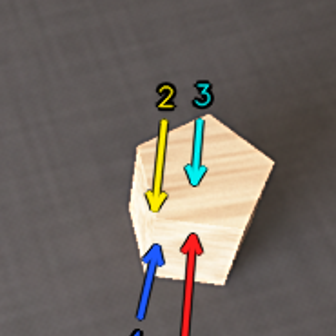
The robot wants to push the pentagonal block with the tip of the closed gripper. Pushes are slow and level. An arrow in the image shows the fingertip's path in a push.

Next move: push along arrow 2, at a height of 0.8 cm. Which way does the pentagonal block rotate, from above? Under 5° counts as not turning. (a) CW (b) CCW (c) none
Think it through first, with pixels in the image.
The push goes from (164, 121) to (154, 208).
In the image, it goes mostly down.
The center of mass is at (195, 204). Projected to the push's height, it's at (191, 221).
The push's line passes left of the center of mass.
Pushing down, left of the center of mass, turns it counterclockwise.
Answer: b
